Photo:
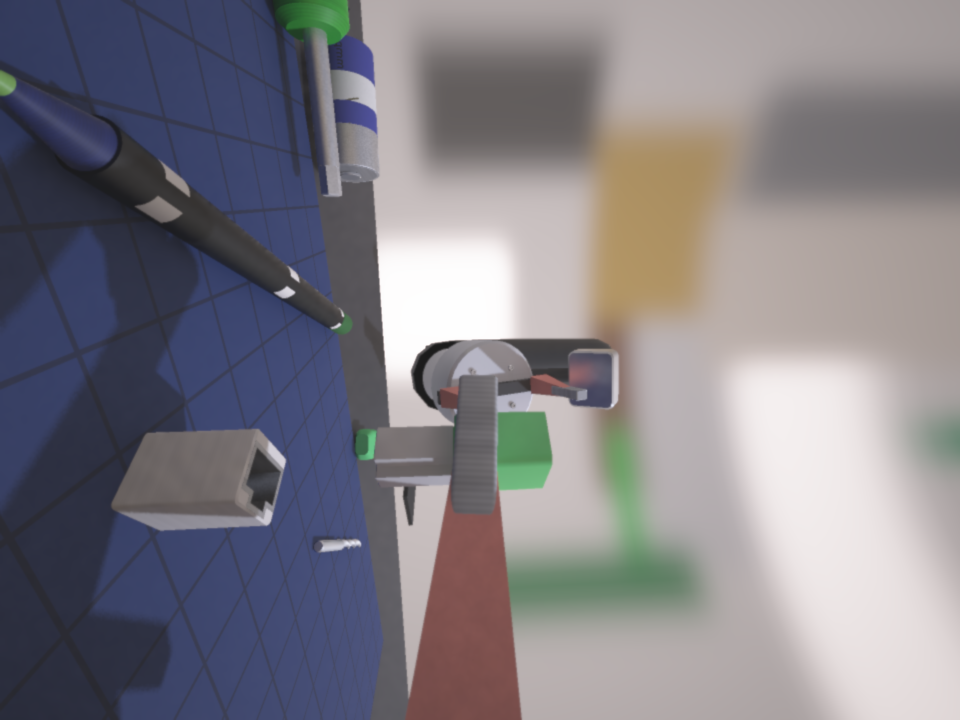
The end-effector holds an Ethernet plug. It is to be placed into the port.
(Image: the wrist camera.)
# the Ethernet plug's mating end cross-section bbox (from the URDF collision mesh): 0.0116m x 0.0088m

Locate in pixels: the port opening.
[264, 477]
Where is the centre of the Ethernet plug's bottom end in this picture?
[380, 456]
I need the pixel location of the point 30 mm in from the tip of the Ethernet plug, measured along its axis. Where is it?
[528, 451]
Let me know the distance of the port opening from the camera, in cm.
9.4 cm
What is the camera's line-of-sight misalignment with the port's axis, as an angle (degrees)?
65.1°
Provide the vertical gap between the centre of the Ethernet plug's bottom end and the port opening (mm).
23 mm
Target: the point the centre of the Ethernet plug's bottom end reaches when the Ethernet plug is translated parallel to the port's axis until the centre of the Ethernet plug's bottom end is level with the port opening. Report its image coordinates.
[264, 460]
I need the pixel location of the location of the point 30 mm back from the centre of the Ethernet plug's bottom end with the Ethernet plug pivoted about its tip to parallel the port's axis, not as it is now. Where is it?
[528, 450]
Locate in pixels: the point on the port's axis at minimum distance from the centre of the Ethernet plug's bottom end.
[380, 472]
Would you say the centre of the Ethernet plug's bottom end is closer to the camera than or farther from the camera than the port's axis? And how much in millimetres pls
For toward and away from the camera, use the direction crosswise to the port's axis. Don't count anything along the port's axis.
Closer, 1 mm
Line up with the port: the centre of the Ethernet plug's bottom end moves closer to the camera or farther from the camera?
Farther
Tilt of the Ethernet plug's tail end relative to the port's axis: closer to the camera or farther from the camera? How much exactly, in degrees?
Farther, 0.1°
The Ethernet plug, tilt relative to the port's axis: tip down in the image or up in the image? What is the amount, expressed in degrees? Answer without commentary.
Up, 0.4°
